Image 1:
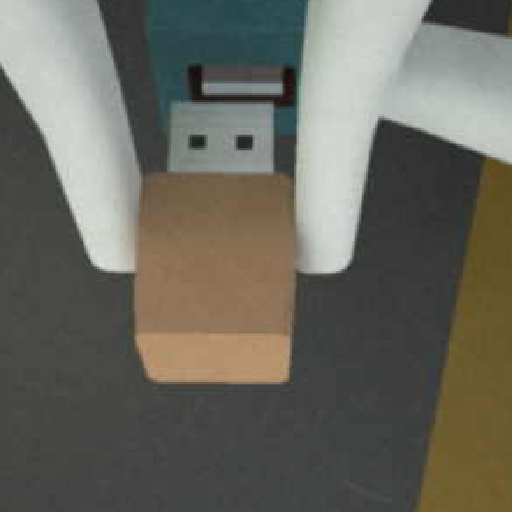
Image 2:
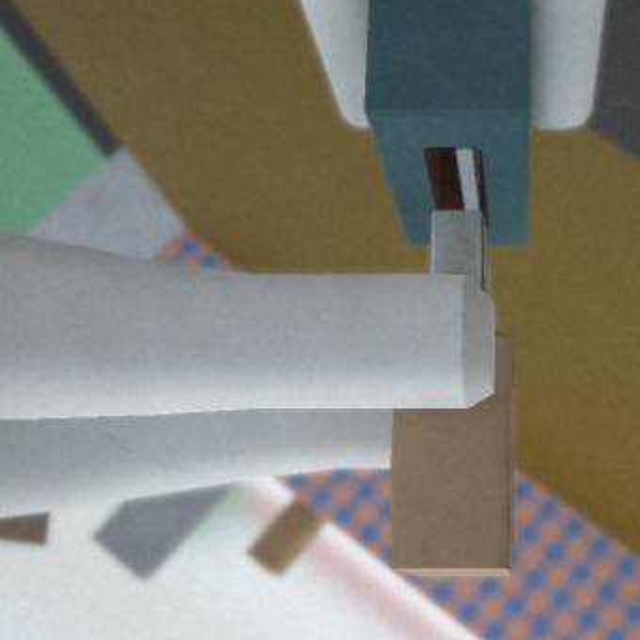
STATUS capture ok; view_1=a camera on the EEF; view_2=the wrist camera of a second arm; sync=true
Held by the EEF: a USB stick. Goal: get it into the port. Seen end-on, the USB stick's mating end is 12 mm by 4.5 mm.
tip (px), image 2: (463, 243)
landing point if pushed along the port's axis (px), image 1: (224, 89)

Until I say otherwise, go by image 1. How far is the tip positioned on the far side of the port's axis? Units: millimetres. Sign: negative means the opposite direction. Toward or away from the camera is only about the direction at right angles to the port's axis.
0.5
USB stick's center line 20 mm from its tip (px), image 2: (460, 447)

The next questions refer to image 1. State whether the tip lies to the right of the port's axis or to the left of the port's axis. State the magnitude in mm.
2.0 mm left

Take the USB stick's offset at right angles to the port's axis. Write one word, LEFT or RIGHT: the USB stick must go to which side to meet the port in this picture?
RIGHT
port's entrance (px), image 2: (458, 190)

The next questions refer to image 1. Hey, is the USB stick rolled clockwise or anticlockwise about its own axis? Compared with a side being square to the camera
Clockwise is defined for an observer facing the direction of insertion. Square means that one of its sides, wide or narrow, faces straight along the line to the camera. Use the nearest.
anticlockwise
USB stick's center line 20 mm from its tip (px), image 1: (218, 267)
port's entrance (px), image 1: (242, 86)
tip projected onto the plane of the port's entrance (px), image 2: (464, 203)
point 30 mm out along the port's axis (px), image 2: (453, 507)
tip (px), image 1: (223, 119)
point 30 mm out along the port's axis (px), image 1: (235, 311)
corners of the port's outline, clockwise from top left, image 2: (421, 147), (481, 147), (489, 226), (440, 226)
